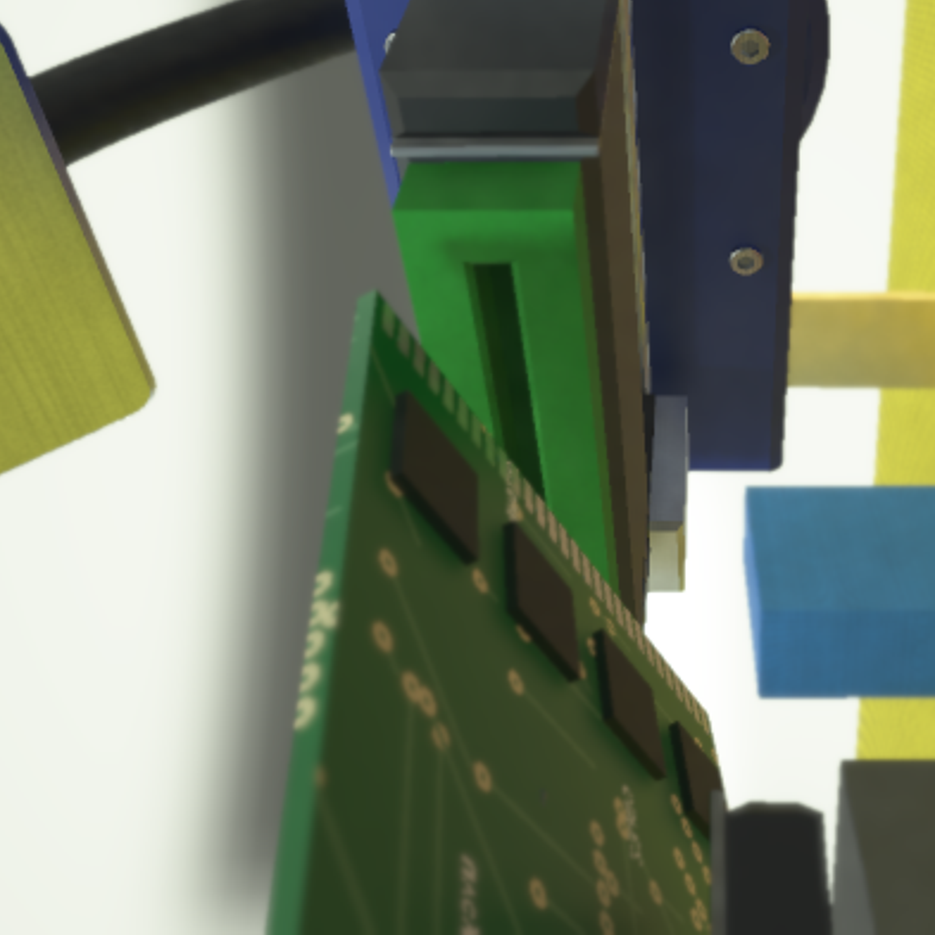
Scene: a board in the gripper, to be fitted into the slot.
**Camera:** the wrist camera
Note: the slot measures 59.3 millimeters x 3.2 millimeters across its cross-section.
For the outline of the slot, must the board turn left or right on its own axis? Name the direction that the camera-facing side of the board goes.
right
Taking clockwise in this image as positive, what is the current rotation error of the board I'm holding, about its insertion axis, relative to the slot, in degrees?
-25°
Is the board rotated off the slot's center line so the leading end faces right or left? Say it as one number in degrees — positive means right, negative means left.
-8
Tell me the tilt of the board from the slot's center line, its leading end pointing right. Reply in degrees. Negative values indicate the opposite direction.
-8
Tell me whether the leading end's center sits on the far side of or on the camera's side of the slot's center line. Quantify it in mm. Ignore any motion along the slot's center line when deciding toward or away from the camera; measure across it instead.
camera's side, 8.0 mm
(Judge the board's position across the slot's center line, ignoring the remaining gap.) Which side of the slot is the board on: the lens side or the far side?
the lens side
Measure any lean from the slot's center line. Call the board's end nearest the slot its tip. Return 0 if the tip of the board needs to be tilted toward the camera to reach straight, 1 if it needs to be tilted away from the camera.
0
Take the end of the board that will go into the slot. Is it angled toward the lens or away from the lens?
Away from the lens
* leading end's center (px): (560, 536)
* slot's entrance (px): (529, 509)
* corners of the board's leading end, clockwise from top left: (364, 305), (383, 295), (705, 707), (690, 713)
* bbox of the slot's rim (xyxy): [471, 267, 571, 681]
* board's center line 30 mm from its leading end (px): (590, 837)
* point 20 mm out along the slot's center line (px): (502, 688)
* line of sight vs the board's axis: 42°
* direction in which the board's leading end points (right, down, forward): [-0.16, -0.55, 0.82]
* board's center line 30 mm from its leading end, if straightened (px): (518, 875)
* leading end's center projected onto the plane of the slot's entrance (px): (570, 458)
